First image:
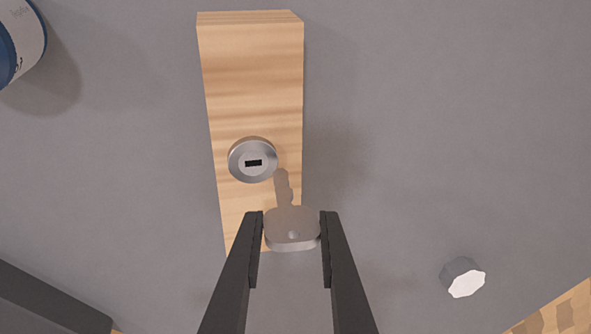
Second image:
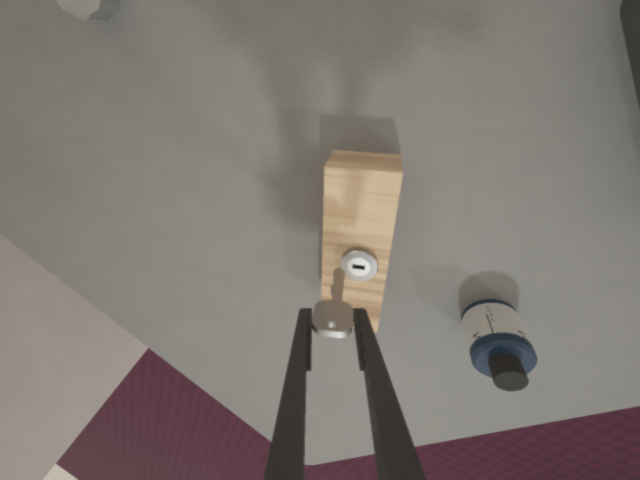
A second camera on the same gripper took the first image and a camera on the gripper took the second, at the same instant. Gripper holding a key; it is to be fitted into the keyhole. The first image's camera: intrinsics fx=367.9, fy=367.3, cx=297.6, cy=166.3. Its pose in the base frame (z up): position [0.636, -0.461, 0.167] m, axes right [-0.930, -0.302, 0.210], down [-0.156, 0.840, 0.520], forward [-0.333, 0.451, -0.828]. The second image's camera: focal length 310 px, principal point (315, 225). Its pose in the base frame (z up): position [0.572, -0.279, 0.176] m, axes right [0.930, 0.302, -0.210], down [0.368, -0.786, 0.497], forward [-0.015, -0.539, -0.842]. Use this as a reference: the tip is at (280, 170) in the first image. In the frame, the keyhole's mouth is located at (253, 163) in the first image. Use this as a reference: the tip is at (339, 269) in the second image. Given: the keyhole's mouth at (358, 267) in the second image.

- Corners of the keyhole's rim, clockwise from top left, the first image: (244, 160), (261, 159), (262, 165), (245, 167)
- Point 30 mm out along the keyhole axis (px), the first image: (262, 206)
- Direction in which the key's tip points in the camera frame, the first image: [-0.14, -0.53, 0.84]
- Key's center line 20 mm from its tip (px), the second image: (335, 294)
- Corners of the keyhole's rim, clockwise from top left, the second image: (352, 264), (365, 265), (364, 270), (352, 268)
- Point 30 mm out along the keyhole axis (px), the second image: (353, 304)
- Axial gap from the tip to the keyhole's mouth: 6.2 mm
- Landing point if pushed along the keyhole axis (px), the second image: (340, 262)
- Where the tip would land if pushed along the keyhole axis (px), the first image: (277, 163)

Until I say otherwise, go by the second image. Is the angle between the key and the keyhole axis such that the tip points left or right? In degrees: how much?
4° left

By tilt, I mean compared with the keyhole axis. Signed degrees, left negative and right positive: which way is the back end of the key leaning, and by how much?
+4°
